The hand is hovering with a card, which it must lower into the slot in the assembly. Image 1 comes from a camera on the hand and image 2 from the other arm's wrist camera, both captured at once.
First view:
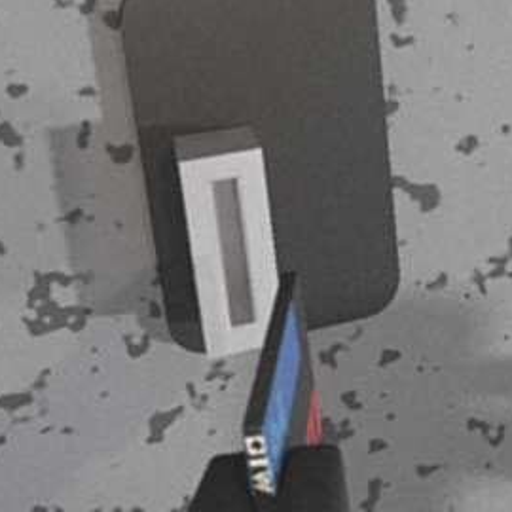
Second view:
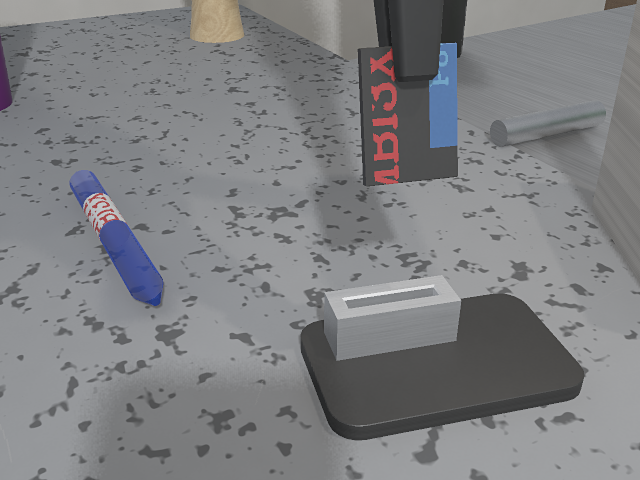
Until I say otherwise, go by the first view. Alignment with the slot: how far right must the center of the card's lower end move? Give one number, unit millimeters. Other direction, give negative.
-5
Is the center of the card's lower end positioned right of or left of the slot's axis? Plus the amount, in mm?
right, 5 mm
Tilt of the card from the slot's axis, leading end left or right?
right
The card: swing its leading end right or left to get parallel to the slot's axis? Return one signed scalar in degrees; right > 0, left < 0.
-16
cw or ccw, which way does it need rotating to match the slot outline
cw
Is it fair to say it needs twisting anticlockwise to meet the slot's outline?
No
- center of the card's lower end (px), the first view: (302, 356)
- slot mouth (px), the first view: (234, 255)
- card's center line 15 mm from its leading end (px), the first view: (290, 428)
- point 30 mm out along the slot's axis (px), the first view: (261, 345)
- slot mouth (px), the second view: (392, 296)
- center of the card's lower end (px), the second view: (411, 181)
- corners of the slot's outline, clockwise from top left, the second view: (344, 298), (433, 285), (439, 293), (348, 307)
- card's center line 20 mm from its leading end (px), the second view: (409, 97)
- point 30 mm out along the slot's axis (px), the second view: (398, 198)
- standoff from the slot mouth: 37 mm
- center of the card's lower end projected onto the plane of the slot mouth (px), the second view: (401, 304)
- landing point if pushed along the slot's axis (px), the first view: (260, 244)
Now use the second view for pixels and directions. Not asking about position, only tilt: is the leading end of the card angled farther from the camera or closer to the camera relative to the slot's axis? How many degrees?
closer, 16 deg
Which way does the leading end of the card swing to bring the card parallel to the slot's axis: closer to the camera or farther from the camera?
farther
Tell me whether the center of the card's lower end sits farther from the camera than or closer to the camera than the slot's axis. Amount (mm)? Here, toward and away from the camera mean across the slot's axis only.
closer, 4 mm
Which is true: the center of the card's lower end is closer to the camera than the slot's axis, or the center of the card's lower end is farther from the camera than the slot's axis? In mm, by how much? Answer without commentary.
closer, 4 mm
